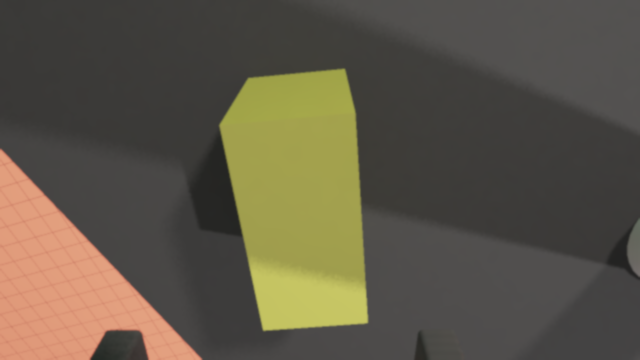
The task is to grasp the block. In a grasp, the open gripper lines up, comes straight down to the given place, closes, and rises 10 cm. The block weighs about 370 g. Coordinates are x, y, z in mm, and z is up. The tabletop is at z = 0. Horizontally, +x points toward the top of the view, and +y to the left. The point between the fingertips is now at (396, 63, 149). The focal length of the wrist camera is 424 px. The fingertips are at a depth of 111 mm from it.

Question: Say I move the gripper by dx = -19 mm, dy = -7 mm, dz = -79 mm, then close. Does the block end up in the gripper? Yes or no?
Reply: Yes

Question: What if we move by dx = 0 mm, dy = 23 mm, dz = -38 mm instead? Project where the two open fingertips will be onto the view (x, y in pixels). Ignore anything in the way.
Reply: (119, 260) and (324, 260)

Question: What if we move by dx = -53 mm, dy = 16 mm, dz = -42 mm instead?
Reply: (170, 359) and (342, 359)
